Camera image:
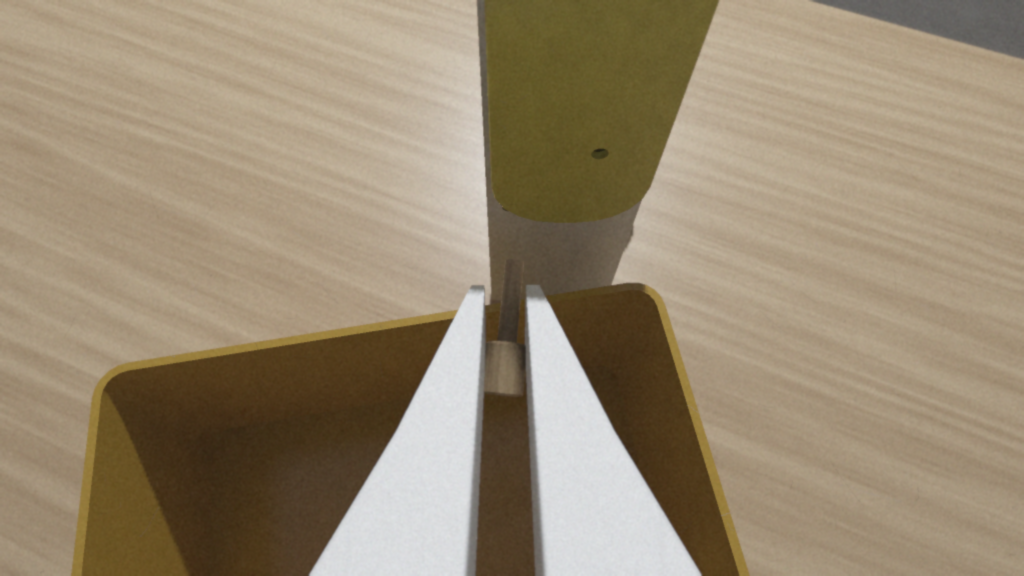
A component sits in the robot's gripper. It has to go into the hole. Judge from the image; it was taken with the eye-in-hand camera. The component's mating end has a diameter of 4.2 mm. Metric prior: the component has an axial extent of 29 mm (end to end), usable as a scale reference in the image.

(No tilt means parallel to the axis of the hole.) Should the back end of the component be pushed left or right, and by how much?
Right, 7°

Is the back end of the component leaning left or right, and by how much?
Left, 7°

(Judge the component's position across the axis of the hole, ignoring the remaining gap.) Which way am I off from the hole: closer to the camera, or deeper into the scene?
Closer to the camera.

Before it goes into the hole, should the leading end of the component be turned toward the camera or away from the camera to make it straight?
away

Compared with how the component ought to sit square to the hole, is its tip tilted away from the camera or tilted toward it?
Toward it

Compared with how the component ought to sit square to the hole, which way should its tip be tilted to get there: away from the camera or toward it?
Away from the camera

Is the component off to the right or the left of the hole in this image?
The left
